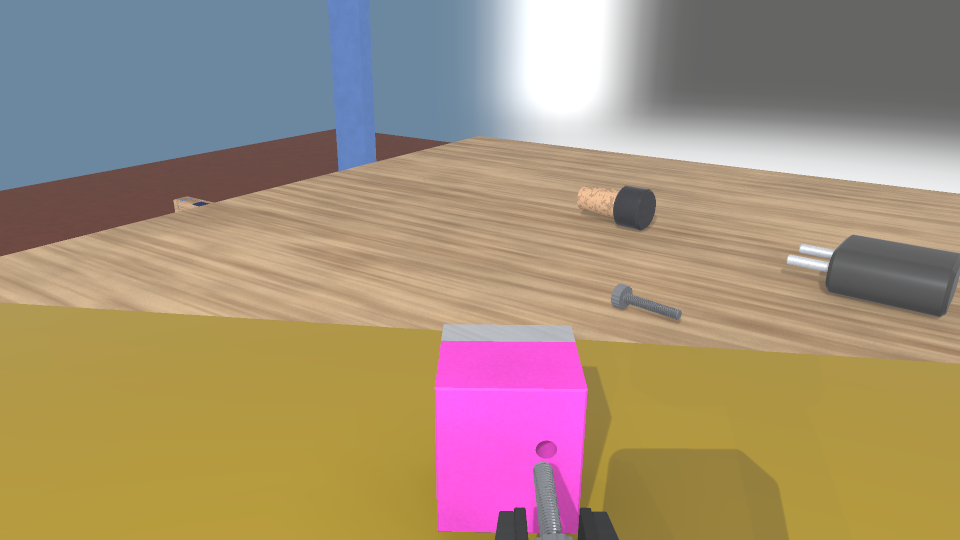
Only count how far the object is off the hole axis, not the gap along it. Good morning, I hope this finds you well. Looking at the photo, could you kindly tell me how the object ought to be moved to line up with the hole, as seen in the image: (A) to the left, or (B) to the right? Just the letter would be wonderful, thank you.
B
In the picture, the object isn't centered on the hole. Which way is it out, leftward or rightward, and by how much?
Leftward, 1.3 mm
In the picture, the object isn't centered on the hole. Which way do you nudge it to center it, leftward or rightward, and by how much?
Rightward, 1.3 mm
